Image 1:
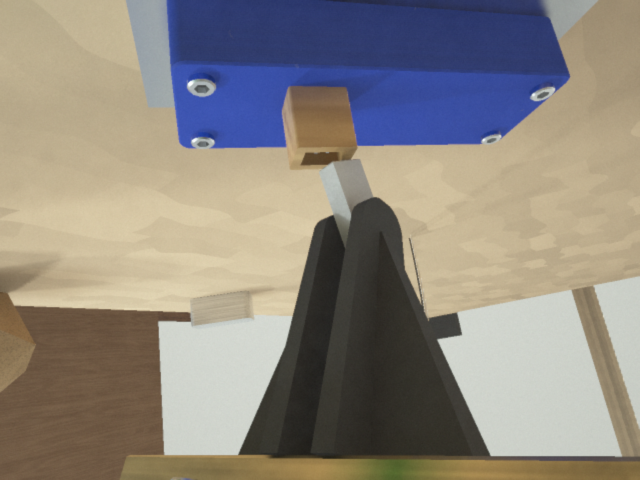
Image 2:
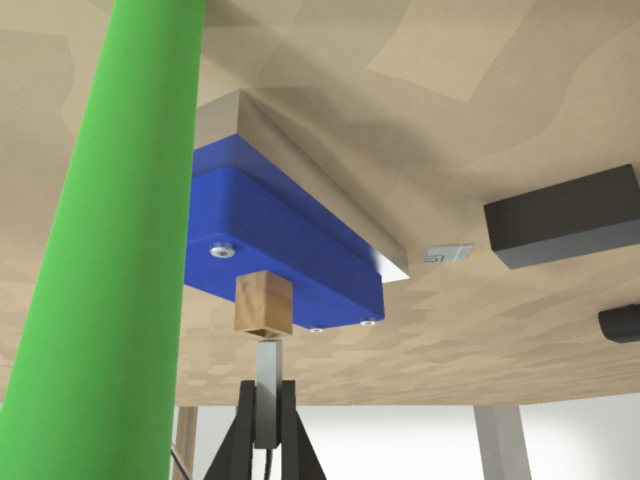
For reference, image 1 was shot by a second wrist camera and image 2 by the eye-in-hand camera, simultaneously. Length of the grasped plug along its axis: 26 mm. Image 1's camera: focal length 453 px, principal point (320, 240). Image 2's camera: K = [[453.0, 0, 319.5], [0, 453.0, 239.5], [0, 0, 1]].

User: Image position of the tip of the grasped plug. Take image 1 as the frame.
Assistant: (339, 164)
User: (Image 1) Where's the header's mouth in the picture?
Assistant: (322, 158)
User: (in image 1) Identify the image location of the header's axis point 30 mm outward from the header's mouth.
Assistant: (345, 298)
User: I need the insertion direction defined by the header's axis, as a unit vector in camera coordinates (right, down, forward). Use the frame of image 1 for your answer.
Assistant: [-0.14, -0.95, 0.28]
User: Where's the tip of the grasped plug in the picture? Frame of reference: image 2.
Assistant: (270, 340)
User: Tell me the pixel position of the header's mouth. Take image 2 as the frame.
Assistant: (263, 333)
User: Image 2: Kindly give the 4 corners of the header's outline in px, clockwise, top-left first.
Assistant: (244, 331), (262, 328), (282, 334), (264, 337)
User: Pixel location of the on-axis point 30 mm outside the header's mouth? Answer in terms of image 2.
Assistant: (259, 463)
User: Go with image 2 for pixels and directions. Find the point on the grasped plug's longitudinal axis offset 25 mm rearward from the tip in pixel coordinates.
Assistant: (269, 441)
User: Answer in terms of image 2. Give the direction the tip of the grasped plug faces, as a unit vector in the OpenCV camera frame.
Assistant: [-0.01, -0.99, 0.15]
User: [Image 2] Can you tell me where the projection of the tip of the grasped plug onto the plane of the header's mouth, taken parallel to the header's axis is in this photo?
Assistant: (270, 335)
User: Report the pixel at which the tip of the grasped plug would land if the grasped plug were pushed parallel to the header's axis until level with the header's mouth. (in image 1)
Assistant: (338, 159)
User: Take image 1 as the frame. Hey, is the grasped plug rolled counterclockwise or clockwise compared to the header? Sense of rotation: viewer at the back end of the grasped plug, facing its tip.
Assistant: Clockwise
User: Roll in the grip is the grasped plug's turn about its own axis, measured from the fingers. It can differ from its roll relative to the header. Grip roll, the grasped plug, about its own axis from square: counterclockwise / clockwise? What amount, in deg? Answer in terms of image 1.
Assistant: Counterclockwise, 12.0 deg
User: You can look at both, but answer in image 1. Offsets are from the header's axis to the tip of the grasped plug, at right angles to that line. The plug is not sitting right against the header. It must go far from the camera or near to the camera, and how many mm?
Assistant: Near to the camera, by 1.6 mm.
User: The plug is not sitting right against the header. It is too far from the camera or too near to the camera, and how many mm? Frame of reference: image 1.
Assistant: Too far from the camera, by 1.6 mm.
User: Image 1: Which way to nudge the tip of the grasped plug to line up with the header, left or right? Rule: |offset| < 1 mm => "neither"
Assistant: Left
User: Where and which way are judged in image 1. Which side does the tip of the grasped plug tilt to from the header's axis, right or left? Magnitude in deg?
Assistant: Left, 9.6 deg
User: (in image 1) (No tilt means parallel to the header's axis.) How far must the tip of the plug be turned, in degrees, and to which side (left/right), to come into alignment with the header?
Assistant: 9.6 degrees, right
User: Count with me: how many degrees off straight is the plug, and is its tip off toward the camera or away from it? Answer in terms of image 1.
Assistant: 11.4 degrees, toward the camera.
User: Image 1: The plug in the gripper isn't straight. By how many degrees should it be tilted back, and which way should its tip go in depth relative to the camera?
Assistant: 11.4°, tip away from the camera
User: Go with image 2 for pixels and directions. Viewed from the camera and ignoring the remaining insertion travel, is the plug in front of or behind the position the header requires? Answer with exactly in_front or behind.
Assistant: behind
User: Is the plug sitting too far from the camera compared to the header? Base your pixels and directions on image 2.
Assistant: Yes
